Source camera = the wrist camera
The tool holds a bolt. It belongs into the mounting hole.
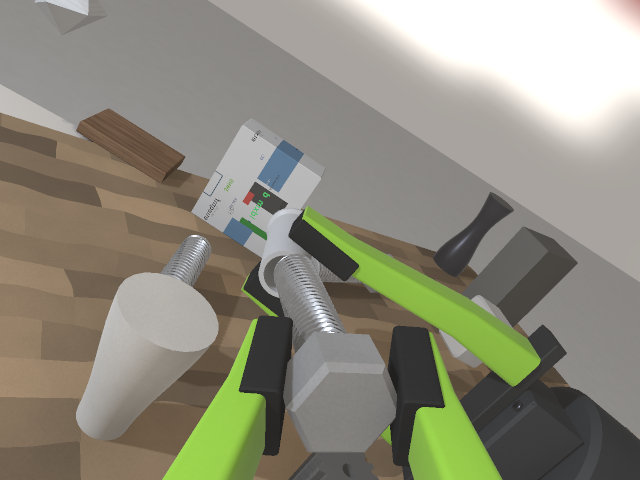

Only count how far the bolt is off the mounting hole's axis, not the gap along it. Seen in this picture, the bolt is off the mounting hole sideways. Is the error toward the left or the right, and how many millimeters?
Toward the right, 4 mm
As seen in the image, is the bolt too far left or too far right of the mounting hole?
Too far right
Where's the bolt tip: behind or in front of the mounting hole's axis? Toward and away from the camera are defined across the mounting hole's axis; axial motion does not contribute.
in front
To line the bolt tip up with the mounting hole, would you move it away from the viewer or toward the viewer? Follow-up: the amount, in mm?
6 mm away
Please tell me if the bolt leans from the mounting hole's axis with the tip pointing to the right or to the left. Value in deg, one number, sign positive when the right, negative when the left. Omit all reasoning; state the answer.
-11
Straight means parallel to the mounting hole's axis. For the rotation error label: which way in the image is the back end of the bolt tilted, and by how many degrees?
Right, 11°
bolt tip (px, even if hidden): [294, 272]
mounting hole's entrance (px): [284, 274]
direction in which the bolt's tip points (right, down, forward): [-0.19, -0.34, 0.92]
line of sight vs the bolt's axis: 25 degrees
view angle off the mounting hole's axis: 24 degrees
